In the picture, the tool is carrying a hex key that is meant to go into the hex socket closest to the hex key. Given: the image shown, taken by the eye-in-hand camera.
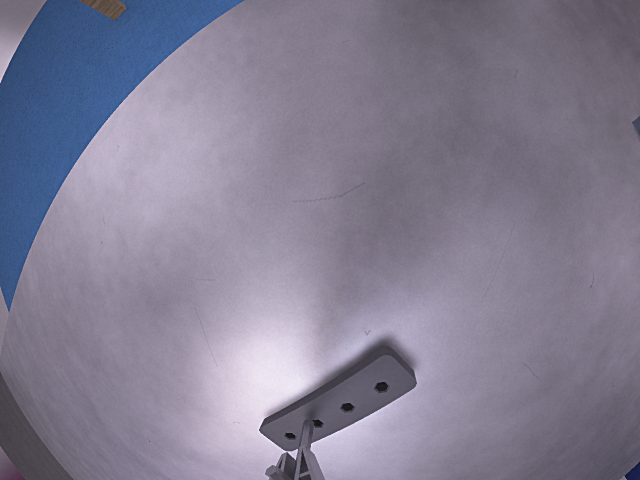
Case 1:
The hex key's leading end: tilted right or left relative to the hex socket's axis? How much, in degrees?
Left, 4 degrees
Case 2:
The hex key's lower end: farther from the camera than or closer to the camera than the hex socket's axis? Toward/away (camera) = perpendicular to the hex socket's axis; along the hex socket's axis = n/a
Closer
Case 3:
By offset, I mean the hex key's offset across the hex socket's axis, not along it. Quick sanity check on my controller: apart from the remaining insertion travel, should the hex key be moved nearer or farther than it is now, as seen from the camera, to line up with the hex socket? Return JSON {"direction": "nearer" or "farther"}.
{"direction": "farther"}
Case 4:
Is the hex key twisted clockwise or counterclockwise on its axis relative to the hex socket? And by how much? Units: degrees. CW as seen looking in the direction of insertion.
Unclear from this view: somewhere between 17 degrees clockwise and 18 degrees counterclockwise. A closer look or another angle would help.
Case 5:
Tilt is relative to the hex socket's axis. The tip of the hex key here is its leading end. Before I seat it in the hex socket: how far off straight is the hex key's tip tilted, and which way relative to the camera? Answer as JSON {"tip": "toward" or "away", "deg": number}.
{"tip": "away", "deg": 6}
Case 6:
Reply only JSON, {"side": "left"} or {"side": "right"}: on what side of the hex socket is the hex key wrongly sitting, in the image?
{"side": "left"}
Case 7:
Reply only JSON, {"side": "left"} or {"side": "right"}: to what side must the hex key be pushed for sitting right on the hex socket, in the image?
{"side": "right"}
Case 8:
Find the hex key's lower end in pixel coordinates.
[308, 422]
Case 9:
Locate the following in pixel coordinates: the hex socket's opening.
[316, 424]
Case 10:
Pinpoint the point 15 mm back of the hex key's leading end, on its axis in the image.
[305, 441]
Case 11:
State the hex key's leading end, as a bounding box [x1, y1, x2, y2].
[303, 418, 314, 425]
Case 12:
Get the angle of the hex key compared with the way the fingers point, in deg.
5 degrees
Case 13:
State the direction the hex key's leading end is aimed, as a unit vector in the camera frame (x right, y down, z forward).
[0.07, -0.06, 1.00]
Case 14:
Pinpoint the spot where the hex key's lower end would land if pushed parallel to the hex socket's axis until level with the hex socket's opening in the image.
[309, 419]
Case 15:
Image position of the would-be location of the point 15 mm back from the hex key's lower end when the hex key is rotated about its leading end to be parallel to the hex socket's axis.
[302, 442]
